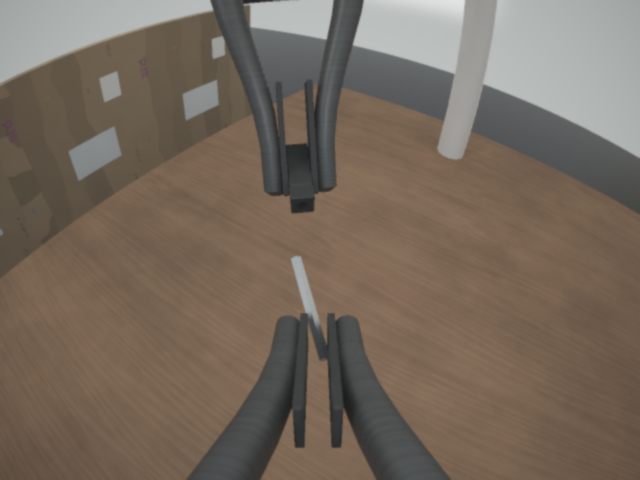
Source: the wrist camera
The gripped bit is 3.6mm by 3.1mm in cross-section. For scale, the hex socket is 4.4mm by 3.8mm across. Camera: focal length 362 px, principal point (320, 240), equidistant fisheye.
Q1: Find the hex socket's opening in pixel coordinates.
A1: (302, 205)
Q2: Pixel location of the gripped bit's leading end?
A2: (295, 258)
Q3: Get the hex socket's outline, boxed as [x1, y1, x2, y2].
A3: [297, 202, 308, 209]
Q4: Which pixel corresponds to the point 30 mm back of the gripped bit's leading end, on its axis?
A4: (321, 347)
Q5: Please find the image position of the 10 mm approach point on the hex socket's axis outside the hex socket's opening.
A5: (305, 229)
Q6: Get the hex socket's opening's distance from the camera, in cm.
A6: 12.5 cm
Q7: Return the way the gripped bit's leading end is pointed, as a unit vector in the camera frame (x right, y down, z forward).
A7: [-0.27, -0.81, 0.52]
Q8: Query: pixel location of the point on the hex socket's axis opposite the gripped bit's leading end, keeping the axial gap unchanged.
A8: (308, 256)
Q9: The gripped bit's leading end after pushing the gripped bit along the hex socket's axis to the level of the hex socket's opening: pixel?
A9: (291, 207)
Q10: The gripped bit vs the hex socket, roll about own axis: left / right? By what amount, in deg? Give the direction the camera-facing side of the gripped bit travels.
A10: Unclear from this view: somewhere between 31° left and 7° right. A closer look or another angle would help.
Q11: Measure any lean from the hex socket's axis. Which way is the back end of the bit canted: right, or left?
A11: It's canted right.
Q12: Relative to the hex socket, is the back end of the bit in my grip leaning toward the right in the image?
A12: Yes
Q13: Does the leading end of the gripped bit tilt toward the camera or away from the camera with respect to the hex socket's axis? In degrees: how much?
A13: Away, 1°
